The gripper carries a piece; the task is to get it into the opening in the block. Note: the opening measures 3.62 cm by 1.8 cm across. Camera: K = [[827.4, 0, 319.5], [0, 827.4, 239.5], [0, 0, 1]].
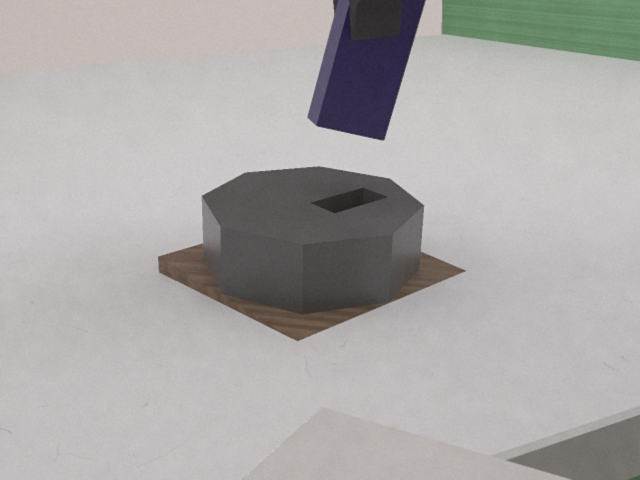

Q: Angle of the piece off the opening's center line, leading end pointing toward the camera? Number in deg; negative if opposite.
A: 6
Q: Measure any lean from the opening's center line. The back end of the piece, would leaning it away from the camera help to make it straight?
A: No
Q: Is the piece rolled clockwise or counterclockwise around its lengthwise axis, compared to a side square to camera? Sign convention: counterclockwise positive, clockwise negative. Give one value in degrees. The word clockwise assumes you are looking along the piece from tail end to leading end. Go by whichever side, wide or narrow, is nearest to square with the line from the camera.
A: 20
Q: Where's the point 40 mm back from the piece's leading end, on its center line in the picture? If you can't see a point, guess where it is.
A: [368, 48]
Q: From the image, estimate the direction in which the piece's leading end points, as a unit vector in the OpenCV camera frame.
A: [-0.26, 0.92, 0.29]
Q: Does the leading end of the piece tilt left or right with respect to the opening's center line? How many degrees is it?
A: Left, 14°
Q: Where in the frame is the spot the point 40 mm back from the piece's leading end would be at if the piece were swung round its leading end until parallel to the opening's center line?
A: [348, 46]
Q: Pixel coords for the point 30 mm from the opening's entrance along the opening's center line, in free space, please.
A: [351, 140]
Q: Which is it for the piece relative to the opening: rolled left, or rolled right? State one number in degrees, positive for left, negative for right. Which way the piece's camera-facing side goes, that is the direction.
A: 26
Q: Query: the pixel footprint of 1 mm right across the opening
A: 2.0
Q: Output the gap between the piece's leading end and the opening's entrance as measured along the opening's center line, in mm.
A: 32.5 mm
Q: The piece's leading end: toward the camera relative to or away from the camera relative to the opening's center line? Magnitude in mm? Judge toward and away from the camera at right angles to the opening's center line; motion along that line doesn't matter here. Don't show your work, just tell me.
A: Away, 10.0 mm
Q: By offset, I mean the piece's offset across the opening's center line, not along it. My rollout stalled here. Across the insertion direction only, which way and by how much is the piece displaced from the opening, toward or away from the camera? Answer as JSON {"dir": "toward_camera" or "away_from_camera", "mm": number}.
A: {"dir": "away_from_camera", "mm": 10.0}
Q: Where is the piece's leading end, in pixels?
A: [345, 129]
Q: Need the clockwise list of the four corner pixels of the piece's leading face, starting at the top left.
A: [308, 118], [372, 132], [382, 140], [316, 126]
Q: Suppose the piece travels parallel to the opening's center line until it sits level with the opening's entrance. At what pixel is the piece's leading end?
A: [343, 192]
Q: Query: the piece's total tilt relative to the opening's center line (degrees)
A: 15°
